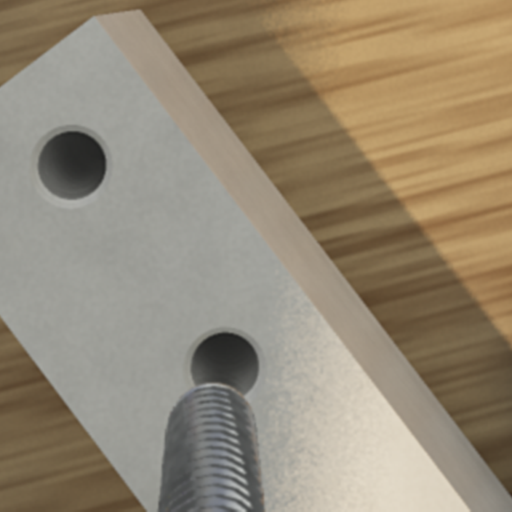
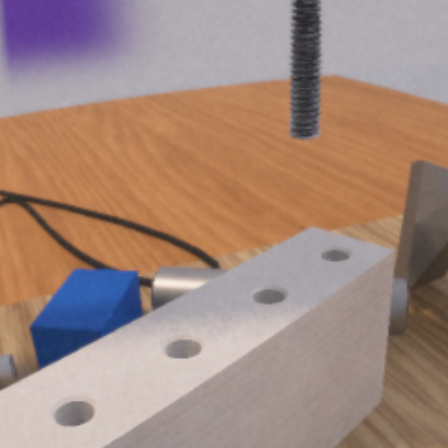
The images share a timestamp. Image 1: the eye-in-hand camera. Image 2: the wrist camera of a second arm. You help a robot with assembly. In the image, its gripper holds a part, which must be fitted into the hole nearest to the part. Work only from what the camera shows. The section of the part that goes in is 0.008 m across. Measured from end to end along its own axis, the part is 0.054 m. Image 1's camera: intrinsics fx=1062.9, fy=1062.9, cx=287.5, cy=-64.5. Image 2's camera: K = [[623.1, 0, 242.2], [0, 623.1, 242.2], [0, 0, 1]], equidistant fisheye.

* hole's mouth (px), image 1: (224, 369)
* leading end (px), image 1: (211, 426)
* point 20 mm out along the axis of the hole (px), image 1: (221, 434)
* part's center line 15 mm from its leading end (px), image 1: (211, 505)
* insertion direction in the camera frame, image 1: [-0.04, 0.05, 1.00]
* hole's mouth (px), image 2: (268, 294)
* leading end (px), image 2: (304, 135)
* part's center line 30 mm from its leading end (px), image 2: (306, 15)
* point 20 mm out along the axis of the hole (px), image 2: (267, 226)
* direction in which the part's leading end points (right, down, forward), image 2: [0.01, 0.90, 0.43]
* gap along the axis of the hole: 43 mm
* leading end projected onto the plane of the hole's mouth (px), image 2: (303, 289)
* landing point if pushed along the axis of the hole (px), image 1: (222, 290)
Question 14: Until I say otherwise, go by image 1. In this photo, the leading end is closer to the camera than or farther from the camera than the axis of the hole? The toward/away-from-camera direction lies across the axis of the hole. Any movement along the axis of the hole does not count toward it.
closer
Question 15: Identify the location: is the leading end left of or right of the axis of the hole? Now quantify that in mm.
left, 1 mm
